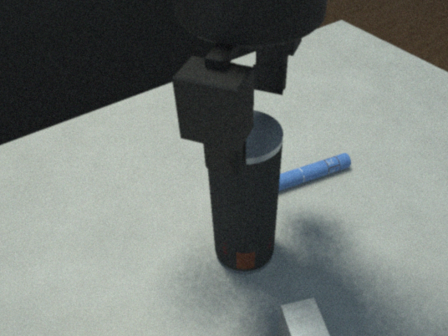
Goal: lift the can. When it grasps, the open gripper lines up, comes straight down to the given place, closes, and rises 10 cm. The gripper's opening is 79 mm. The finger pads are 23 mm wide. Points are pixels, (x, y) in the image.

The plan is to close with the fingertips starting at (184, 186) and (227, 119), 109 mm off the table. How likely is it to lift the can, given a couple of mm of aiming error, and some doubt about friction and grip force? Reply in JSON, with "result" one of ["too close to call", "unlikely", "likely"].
{"result": "unlikely"}
